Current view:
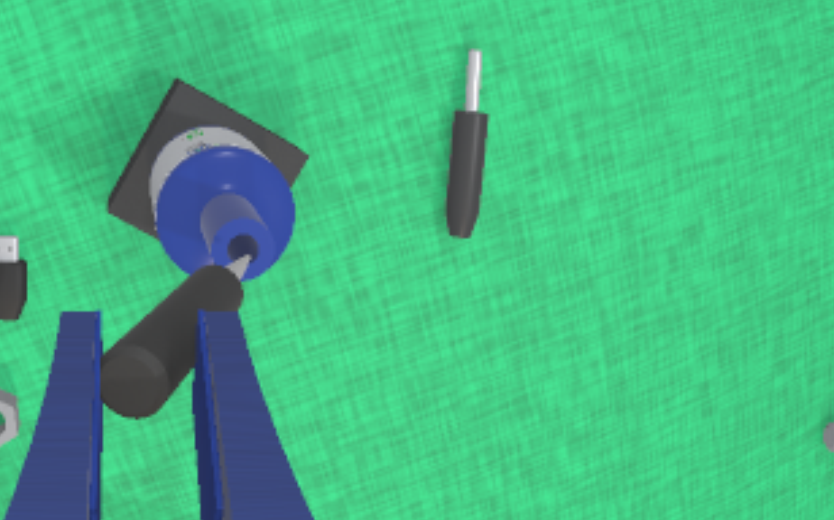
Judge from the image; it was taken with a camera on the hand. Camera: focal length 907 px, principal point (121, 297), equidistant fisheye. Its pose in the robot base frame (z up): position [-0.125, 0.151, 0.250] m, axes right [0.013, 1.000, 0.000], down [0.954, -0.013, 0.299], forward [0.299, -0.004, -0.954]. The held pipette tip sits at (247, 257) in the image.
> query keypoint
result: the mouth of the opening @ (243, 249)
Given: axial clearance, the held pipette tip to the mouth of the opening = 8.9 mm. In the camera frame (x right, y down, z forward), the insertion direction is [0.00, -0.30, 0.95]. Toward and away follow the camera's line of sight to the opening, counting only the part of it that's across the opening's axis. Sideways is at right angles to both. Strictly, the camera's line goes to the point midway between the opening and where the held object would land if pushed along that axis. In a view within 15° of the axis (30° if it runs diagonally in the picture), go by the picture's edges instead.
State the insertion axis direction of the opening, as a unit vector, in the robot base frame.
[0.00, 0.00, -1.00]
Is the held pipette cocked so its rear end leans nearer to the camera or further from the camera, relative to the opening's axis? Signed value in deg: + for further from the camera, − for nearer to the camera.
-11
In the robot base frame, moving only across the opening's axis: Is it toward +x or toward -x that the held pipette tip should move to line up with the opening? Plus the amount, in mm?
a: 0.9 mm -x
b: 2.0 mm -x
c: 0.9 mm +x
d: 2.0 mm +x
c
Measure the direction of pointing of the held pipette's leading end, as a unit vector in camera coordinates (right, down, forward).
[0.33, -0.26, 0.91]
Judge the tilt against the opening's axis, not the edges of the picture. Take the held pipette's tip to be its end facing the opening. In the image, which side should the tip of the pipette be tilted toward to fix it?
Left
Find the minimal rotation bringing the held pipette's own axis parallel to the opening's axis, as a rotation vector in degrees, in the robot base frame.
[-20, 1, 0]
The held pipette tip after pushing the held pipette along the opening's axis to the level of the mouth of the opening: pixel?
(241, 245)
